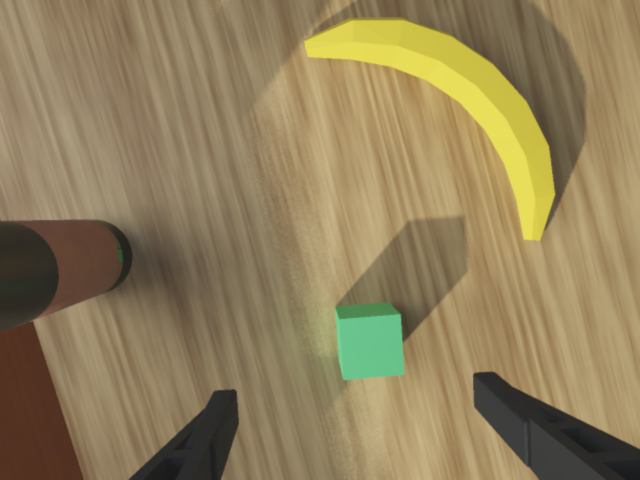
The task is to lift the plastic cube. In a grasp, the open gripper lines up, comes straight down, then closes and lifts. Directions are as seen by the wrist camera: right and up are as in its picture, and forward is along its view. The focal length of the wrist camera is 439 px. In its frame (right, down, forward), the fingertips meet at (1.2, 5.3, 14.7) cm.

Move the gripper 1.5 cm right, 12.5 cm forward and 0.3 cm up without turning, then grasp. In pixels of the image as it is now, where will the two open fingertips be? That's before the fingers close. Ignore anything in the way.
(300, 325) and (427, 316)

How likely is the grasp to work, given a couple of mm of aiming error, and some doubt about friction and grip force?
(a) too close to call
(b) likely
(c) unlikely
b
